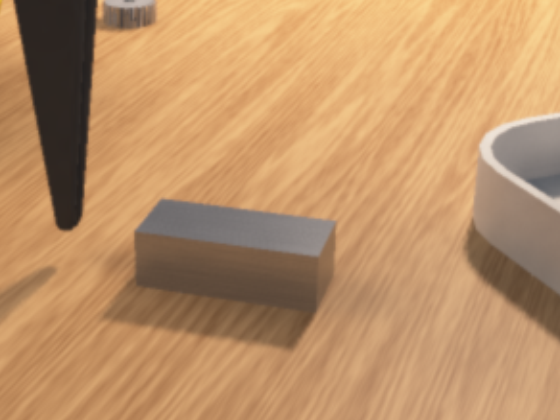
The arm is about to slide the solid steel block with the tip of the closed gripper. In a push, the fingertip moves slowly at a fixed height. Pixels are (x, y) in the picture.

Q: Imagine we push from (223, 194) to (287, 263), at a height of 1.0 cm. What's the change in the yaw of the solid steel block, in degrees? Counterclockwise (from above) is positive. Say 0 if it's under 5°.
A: -34
